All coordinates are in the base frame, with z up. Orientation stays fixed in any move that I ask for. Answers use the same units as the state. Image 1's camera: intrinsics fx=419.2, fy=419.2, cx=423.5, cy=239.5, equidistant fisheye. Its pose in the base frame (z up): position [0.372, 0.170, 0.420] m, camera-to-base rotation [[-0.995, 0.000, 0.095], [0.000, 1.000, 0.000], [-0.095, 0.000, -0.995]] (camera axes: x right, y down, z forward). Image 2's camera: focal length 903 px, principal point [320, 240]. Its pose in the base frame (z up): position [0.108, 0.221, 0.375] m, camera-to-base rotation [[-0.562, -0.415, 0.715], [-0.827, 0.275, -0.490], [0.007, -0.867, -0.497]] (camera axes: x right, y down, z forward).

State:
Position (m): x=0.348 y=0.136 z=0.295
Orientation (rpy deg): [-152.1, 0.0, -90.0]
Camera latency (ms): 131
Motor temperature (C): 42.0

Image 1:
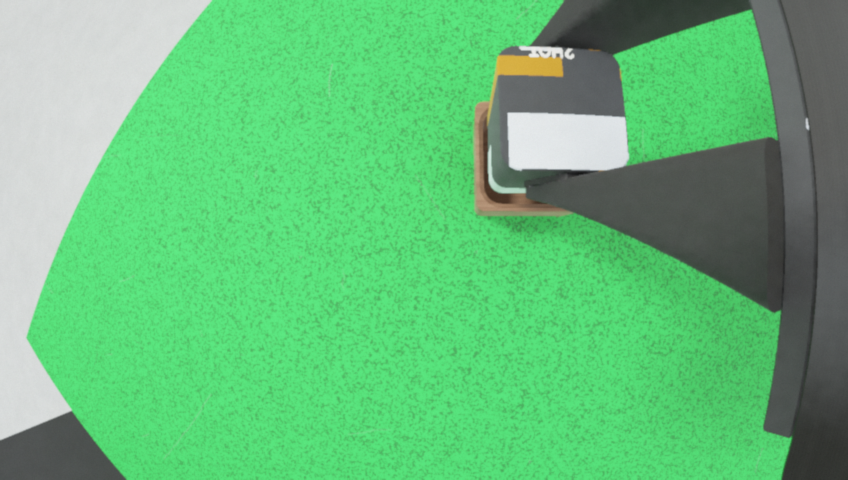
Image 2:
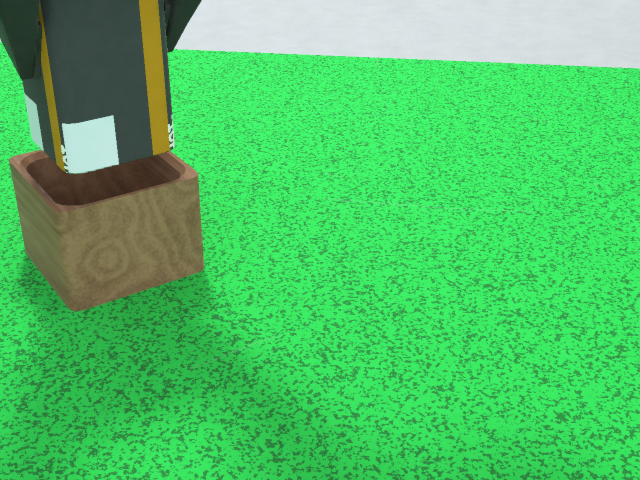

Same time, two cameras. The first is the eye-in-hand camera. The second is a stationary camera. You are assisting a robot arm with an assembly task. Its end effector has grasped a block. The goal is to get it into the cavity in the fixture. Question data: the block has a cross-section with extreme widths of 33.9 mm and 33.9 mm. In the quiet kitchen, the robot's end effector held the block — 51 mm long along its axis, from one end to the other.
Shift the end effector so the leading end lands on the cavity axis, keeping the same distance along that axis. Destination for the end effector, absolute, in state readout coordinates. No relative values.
x=0.348 y=0.137 z=0.295
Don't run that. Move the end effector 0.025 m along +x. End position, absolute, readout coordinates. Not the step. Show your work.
Now at x=0.348 y=0.136 z=0.295
Move by x=0.025 y=0.000 z=0.000
x: 0.348 + 0.025 = 0.373
y: 0.136 + 0.000 = 0.136
z: 0.295 + 0.000 = 0.295
Answer: x=0.373 y=0.136 z=0.295
